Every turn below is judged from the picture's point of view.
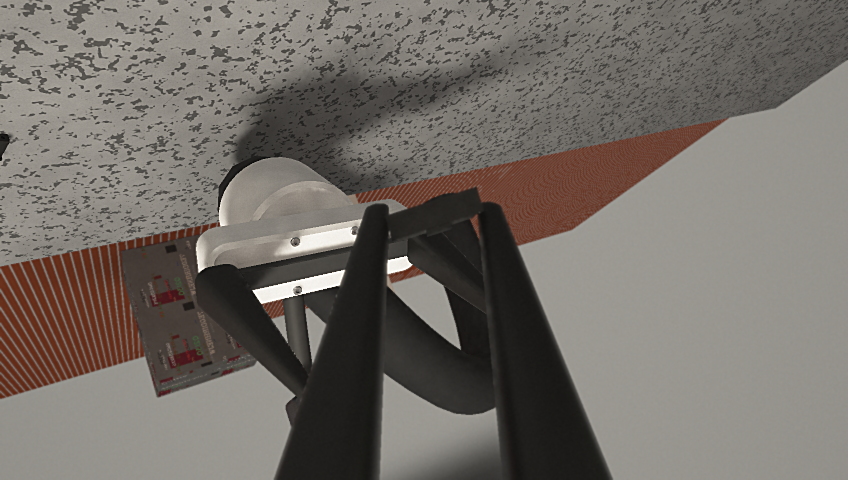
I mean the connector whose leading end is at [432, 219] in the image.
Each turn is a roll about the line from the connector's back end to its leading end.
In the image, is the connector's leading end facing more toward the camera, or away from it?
Away

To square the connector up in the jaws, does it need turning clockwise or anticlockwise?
Clockwise

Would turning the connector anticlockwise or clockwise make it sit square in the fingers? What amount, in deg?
Clockwise, 17 degrees
